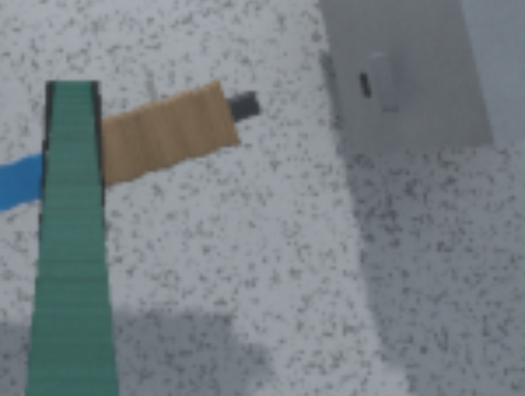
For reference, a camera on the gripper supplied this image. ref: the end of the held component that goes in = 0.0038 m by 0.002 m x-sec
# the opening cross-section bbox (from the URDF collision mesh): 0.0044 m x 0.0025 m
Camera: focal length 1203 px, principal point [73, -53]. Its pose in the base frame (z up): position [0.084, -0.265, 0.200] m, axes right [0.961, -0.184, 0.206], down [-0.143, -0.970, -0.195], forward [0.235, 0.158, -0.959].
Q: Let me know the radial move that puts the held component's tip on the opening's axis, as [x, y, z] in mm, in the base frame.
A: [0.0, -0.6, -3.0]

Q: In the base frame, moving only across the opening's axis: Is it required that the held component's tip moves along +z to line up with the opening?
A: no

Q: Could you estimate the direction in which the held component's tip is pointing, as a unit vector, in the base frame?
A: [0.96, 0.13, 0.23]

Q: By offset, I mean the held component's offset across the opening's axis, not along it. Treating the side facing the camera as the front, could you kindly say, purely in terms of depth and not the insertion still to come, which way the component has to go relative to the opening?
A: Toward the back

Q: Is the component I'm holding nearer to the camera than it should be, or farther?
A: It's nearer than it should be.

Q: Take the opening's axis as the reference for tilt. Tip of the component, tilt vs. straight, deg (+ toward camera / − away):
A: 14°

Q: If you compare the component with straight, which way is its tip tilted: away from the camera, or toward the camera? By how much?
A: Toward the camera, 14 degrees

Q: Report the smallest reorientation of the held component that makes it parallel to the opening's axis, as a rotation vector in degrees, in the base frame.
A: [0, 14, -8]

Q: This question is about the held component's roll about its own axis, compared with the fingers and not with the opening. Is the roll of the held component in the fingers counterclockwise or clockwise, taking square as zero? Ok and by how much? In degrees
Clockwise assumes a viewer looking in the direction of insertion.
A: Can't tell exactly from this view: somewhere between 13° clockwise and 50° counterclockwise. I'd look again from closer, or from another side.

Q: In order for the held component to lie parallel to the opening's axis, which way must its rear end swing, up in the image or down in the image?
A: up

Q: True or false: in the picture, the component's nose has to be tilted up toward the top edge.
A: False

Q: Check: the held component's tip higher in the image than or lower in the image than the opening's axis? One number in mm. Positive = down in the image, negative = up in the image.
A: -1

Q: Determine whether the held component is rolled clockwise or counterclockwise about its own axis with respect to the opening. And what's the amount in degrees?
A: Hard to tell from this view: somewhere between 26° clockwise and 37° counterclockwise. A closer look or another angle would help.

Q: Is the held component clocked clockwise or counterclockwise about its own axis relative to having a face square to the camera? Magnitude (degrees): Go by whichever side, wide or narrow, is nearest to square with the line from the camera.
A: Can't tell exactly from this view: probably between 41° clockwise and 23° counterclockwise. A closer look or another angle would help.
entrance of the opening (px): [364, 85]
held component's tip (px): [257, 101]
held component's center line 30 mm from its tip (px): [69, 165]
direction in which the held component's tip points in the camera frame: [0.95, -0.31, 0.02]
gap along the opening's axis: 19 mm
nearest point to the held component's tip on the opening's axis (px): [251, 107]
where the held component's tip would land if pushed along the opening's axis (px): [372, 80]
